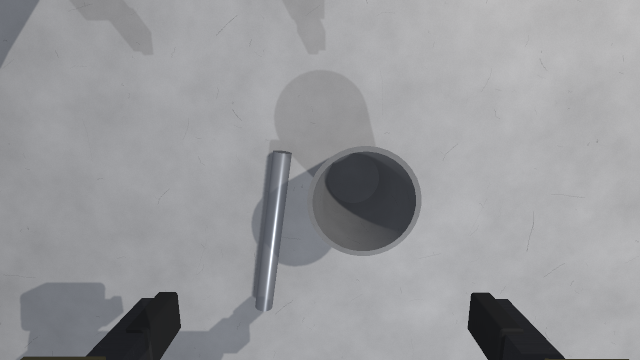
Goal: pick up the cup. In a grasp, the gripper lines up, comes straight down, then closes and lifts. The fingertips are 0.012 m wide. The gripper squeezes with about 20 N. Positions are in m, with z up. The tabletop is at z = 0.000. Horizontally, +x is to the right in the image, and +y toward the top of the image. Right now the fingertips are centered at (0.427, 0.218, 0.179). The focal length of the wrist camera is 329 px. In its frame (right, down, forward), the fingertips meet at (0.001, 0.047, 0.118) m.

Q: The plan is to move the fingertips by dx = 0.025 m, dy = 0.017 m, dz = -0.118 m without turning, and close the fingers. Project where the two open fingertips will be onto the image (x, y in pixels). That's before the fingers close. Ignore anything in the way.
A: (284, 188) and (433, 188)

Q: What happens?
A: It's held firmly, and lifts cleanly.

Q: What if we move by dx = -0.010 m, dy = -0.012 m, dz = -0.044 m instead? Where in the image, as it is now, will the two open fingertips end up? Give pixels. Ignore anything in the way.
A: (200, 278) and (407, 279)
